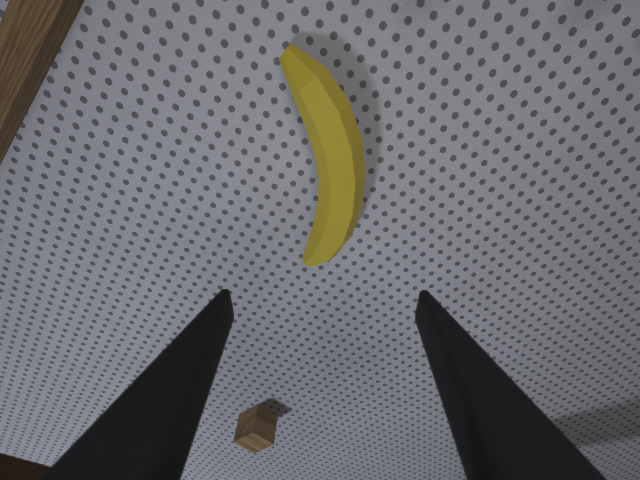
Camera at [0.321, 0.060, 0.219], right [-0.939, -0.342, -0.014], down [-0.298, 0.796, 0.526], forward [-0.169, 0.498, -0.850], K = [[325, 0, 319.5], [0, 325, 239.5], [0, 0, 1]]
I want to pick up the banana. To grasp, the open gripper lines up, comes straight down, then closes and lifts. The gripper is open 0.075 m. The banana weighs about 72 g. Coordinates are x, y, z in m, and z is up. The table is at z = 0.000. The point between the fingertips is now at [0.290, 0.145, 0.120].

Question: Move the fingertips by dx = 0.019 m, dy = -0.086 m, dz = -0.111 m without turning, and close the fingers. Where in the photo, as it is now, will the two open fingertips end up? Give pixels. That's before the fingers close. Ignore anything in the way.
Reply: [278, 47] and [413, 47]

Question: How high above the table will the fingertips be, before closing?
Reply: 0.009 m

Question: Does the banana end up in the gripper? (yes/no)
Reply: no

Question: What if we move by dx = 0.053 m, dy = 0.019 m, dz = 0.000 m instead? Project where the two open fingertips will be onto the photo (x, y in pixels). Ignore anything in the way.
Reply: [93, 300] and [277, 301]

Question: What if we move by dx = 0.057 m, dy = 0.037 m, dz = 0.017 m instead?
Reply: [57, 361] and [248, 362]

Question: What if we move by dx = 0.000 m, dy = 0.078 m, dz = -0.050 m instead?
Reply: [226, 333] and [340, 334]

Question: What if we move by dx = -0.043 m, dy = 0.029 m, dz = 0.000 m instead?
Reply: [308, 369] and [467, 370]

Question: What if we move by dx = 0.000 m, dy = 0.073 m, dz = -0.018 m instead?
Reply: [213, 370] and [345, 372]

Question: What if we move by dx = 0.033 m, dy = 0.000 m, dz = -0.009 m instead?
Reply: [159, 266] and [340, 267]

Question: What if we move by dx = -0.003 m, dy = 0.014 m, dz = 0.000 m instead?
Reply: [232, 328] and [407, 329]

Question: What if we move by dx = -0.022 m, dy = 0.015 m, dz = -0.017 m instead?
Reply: [279, 312] and [434, 313]
